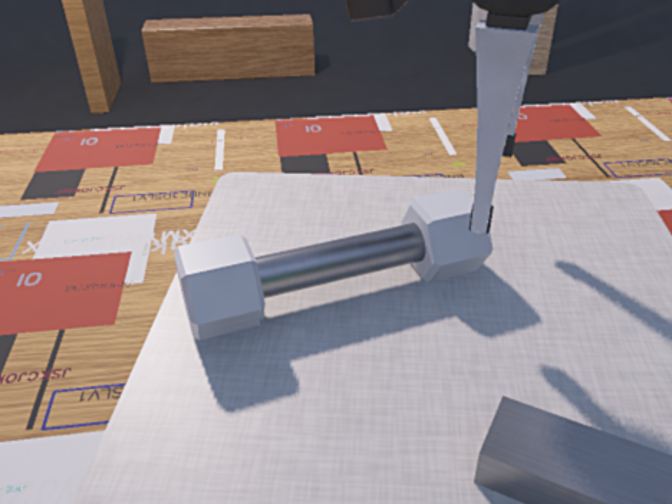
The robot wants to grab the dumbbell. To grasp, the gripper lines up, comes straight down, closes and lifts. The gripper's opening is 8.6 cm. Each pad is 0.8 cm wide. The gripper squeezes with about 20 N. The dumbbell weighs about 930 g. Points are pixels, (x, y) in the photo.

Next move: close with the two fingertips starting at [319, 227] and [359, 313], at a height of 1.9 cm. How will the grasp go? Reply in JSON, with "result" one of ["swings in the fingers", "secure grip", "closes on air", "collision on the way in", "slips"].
{"result": "secure grip"}
